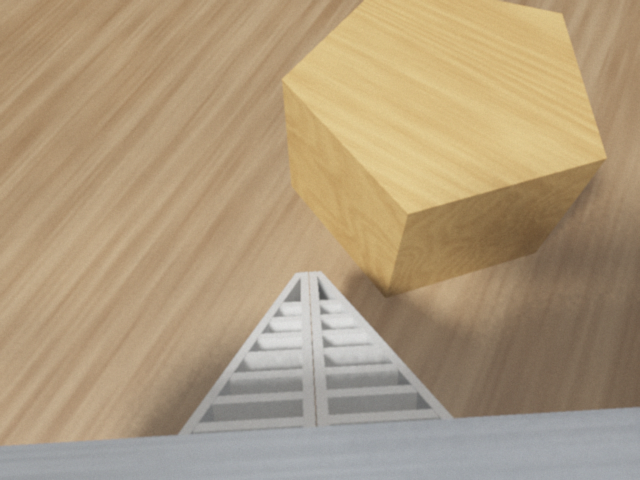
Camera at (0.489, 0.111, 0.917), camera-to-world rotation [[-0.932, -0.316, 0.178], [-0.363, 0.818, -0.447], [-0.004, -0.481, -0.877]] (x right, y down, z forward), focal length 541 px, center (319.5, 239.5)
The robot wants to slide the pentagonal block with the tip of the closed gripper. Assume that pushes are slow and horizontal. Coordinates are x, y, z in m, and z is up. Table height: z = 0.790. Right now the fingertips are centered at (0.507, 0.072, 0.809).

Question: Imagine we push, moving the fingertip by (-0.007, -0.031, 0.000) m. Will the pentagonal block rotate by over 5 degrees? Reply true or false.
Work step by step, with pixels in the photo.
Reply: The push goes from (310, 308) to (385, 202).
In the photo, it goes mostly up.
The center of mass is at (431, 140).
The push's line passes through the center of mass.
Pushing up, through the center of mass, slides it with almost no turn.
Answer: false

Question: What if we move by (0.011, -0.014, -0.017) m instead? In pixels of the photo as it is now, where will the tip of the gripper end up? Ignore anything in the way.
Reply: (293, 271)
